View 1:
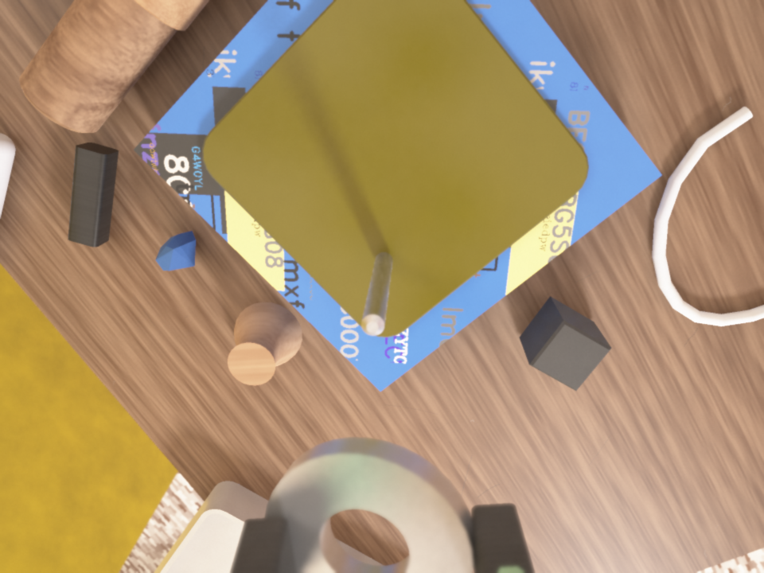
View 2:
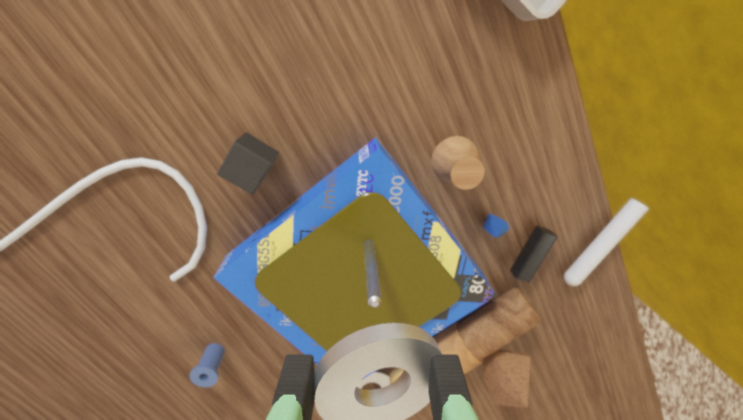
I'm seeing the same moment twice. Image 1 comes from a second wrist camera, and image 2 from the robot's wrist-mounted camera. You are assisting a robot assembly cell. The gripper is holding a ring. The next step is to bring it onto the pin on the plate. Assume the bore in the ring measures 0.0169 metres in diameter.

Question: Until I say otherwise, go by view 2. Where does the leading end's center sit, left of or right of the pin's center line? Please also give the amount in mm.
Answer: Left, 1 mm

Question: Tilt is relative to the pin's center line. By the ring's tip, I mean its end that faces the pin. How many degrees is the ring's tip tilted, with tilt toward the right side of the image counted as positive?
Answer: -10°

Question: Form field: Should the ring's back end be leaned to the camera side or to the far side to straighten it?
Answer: The back end should be leaned 6° to the camera side.

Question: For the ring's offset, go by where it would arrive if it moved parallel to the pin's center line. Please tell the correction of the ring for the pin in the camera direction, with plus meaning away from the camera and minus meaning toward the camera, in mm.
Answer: +17 mm

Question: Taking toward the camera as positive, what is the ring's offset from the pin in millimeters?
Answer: 17 mm

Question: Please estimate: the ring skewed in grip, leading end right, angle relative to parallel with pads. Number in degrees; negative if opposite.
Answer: -14

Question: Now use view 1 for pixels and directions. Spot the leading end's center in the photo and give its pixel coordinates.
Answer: (372, 528)

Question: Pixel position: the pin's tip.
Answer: (372, 327)

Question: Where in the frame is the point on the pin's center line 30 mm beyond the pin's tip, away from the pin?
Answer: (362, 386)

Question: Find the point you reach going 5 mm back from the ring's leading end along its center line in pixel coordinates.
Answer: (365, 546)

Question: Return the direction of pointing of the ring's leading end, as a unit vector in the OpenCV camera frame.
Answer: [0.25, -0.28, 0.93]

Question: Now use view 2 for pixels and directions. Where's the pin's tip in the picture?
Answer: (374, 304)

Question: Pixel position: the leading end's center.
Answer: (378, 370)

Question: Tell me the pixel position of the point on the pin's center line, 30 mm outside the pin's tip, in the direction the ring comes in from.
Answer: (379, 354)

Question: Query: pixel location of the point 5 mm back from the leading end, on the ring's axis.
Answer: (382, 385)

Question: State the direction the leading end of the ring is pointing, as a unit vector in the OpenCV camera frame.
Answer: [-0.24, -0.47, 0.85]

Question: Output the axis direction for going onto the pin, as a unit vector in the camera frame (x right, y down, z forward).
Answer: [-0.06, -0.40, 0.91]

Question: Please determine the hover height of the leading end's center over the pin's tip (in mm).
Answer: 54 mm

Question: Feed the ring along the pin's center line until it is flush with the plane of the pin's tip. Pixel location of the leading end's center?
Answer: (369, 272)

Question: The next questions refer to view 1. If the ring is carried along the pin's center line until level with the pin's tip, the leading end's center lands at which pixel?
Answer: (386, 383)

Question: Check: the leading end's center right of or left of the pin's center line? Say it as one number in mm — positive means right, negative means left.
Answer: 6

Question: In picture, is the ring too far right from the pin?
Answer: Yes
